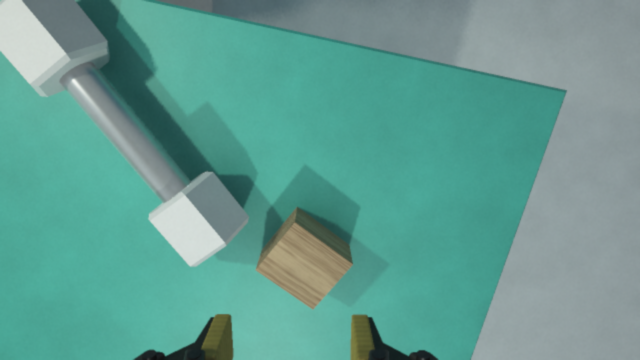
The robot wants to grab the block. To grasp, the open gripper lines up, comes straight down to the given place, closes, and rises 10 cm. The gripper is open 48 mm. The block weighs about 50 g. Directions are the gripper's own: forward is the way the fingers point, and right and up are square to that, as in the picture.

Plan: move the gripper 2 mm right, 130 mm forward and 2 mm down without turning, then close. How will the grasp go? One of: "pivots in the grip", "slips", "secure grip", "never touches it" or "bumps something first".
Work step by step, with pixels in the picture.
Open fingertips: [271, 222] and [338, 223]
Their height above the table: 27 mm
Way in: clear.
The fingers overlap it by 7 mm from their tips.
They meet a corner or a slope.
That's too steep for friction to hold.
Answer: slips
